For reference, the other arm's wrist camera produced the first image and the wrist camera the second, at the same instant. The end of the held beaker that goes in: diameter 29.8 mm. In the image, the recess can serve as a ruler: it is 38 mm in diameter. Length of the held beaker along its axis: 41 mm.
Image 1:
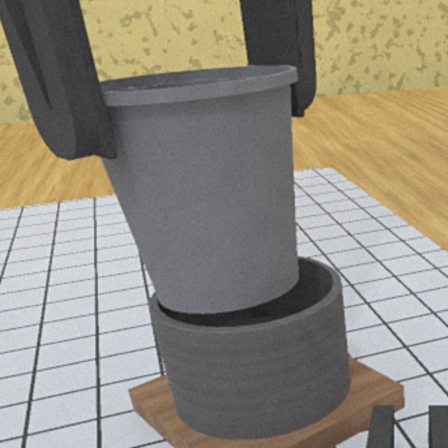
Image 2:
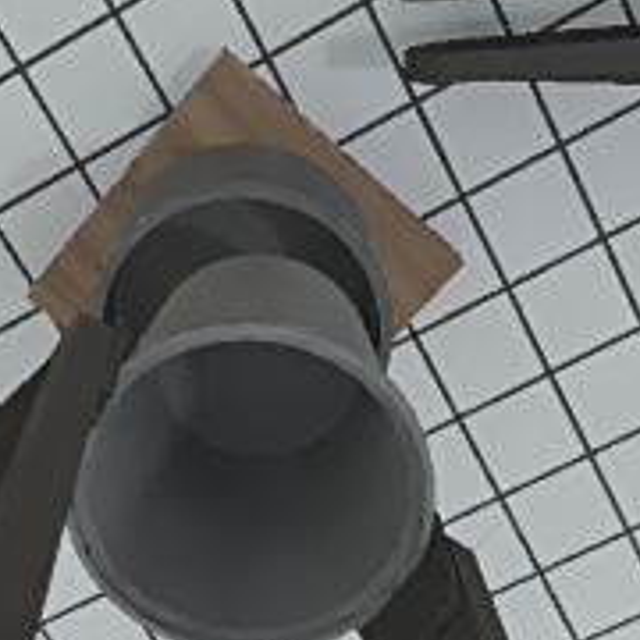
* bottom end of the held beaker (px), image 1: [229, 284]
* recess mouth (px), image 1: [247, 287]
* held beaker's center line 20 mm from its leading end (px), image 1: [209, 192]
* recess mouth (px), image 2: [241, 336]
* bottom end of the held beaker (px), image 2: [258, 360]
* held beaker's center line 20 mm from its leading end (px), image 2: [253, 421]
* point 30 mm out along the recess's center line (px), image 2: [236, 419]
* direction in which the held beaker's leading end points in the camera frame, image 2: [0.04, -0.46, 0.89]
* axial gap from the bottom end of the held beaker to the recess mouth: 1.7 mm
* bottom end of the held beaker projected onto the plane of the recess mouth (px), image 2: [258, 356]
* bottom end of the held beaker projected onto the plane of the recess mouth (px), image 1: [231, 292]
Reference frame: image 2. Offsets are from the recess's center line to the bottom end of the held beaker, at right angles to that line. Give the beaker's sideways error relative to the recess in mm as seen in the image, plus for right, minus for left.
+2.5 mm
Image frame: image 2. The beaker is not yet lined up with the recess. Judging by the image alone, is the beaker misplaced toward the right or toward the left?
Toward the right
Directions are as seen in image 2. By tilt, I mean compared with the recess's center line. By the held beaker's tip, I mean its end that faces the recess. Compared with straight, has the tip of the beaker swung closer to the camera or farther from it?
closer
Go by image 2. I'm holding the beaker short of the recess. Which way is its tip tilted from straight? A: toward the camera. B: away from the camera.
A
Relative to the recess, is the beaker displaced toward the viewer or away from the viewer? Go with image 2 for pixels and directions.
Away from the viewer
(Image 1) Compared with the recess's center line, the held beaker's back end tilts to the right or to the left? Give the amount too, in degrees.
1.5° left
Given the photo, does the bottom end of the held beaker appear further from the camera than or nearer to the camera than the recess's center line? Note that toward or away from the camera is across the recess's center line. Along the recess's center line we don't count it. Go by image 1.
nearer
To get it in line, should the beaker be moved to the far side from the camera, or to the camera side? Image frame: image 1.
To the far side from the camera, 1.2 mm.
